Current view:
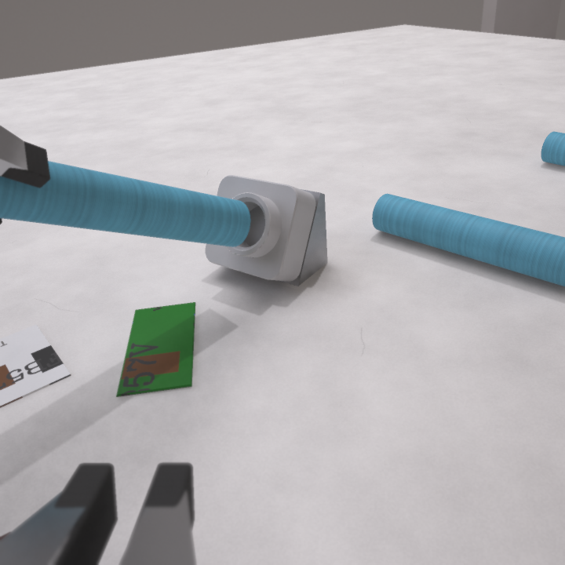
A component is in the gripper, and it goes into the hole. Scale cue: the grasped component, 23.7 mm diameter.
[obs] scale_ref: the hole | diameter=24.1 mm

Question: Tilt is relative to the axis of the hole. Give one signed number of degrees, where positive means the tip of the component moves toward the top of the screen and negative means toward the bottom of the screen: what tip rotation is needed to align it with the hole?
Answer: -3
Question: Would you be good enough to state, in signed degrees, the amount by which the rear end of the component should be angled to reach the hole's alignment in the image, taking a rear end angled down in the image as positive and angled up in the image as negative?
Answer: -3°
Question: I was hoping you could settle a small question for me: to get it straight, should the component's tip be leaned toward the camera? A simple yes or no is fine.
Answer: No
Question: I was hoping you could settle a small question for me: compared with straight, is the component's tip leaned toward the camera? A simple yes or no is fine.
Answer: Yes
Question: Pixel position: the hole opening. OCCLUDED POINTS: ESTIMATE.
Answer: (244, 224)
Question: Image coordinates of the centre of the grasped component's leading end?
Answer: (234, 223)
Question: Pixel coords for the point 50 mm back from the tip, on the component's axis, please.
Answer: (148, 209)
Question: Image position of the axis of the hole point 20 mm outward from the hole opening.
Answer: (219, 218)
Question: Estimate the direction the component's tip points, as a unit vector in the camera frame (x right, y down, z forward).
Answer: [0.69, 0.05, 0.72]
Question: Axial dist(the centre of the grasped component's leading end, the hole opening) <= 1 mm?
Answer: no
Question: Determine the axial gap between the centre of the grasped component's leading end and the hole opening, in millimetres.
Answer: 9 mm
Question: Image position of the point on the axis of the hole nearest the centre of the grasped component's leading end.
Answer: (233, 221)
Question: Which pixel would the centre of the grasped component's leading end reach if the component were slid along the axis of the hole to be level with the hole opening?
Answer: (244, 225)
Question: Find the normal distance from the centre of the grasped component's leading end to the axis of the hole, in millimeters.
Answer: 1 mm
